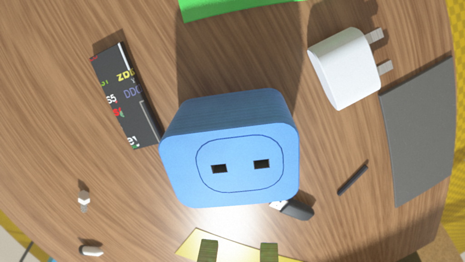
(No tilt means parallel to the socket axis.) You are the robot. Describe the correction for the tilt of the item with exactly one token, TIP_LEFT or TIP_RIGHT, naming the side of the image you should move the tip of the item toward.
TIP_LEFT

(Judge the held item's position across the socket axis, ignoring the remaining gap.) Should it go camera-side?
Yes.

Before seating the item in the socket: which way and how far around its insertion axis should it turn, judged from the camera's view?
counterclockwise 9°

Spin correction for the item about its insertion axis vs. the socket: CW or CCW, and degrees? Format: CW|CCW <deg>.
CCW 9

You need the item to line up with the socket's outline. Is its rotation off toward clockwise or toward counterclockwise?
It's off toward clockwise.
